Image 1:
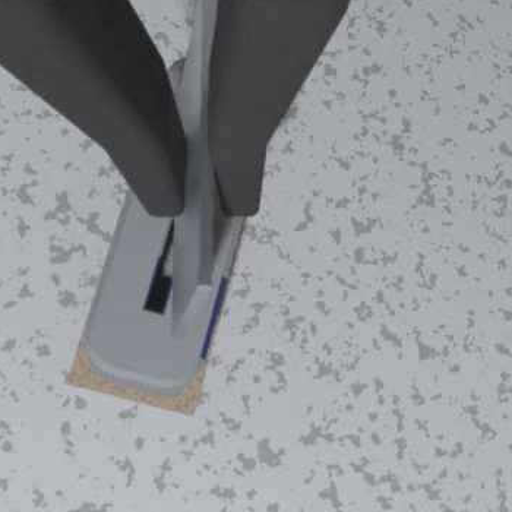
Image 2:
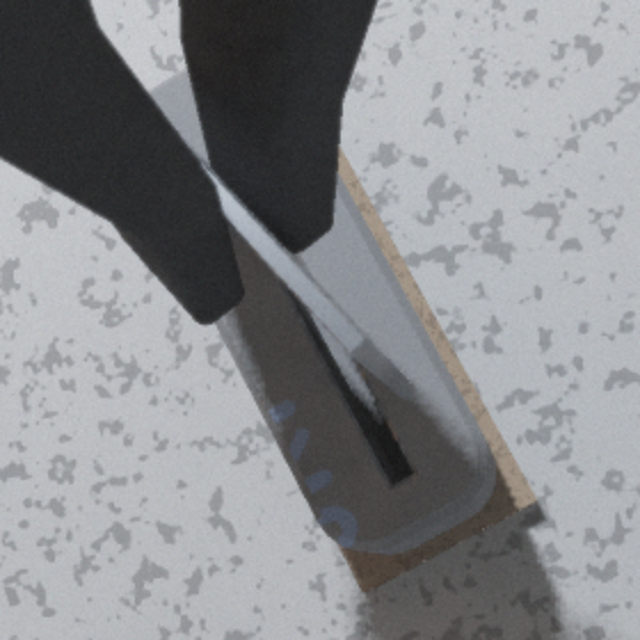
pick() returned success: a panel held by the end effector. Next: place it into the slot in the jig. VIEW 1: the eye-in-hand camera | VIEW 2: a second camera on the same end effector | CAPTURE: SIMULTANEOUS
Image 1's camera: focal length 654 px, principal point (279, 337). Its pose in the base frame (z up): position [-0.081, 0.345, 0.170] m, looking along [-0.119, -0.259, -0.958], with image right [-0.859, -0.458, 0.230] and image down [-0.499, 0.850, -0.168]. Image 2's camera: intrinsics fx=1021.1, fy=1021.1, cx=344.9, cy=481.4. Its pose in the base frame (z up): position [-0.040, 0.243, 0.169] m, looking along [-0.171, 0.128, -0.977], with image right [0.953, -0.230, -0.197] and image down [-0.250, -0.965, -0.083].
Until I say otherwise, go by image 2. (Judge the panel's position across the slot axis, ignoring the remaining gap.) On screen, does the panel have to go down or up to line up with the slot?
Down

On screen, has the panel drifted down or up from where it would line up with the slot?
Up

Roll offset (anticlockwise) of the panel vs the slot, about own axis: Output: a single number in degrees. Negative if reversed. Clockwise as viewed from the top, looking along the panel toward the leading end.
14

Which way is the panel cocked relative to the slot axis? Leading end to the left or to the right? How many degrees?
0°

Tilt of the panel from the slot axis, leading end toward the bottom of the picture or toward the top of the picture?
Up

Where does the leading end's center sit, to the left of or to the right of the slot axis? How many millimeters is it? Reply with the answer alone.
Left, 3.1 mm

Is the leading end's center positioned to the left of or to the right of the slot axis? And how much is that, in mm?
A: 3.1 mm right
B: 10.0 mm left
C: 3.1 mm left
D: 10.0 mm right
C
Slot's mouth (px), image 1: (187, 194)
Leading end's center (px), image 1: (179, 214)
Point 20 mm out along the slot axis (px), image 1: (197, 157)
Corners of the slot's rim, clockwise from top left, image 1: (211, 85), (226, 90), (162, 312), (145, 308)
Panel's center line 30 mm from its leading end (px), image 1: (198, 151)
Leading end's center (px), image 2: (282, 255)
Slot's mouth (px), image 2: (311, 309)
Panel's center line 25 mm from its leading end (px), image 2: (227, 200)
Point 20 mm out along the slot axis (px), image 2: (275, 270)
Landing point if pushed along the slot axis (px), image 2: (291, 265)
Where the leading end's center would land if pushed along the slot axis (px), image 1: (177, 222)
